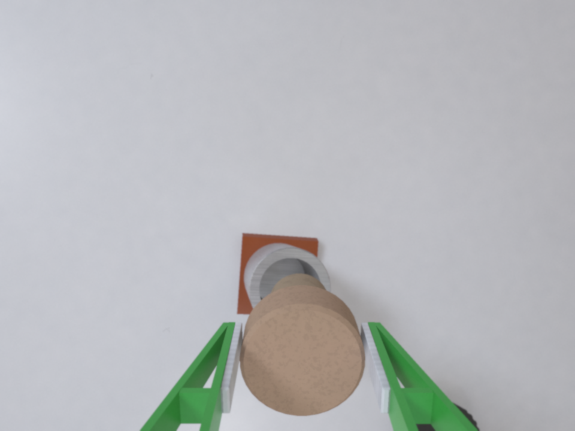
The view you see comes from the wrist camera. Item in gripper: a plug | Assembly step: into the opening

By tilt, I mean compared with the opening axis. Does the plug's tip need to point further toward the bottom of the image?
Yes
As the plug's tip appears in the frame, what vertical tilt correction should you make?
Tip tilted down
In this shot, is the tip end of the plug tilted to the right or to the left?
It's tilted to the right.
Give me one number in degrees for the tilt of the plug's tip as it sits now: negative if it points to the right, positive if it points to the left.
-7.5°
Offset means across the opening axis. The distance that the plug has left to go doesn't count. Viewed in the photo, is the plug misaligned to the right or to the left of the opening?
Left
